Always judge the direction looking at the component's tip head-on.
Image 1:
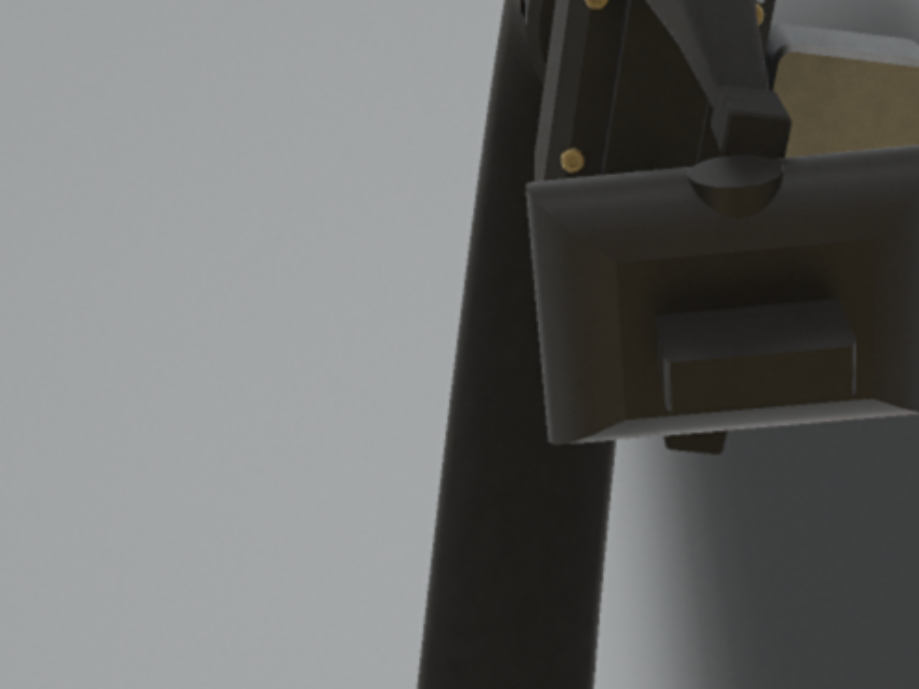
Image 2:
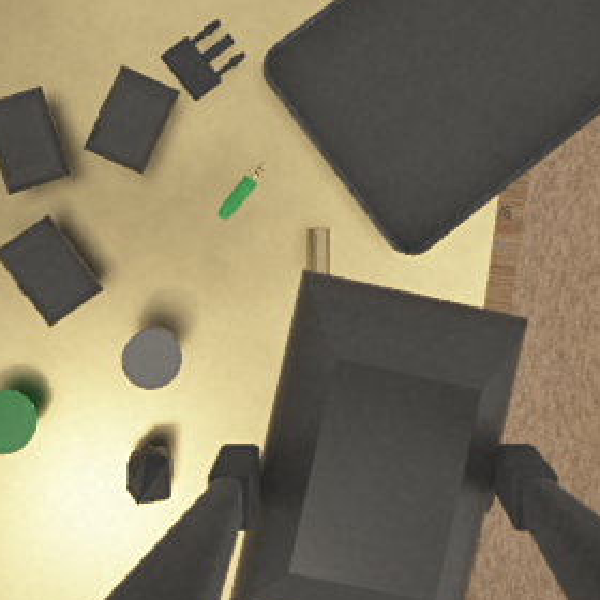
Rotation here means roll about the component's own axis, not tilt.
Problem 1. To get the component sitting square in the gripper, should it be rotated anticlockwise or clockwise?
Clockwise
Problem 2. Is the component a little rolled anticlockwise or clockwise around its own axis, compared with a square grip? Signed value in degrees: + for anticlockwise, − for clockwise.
+13
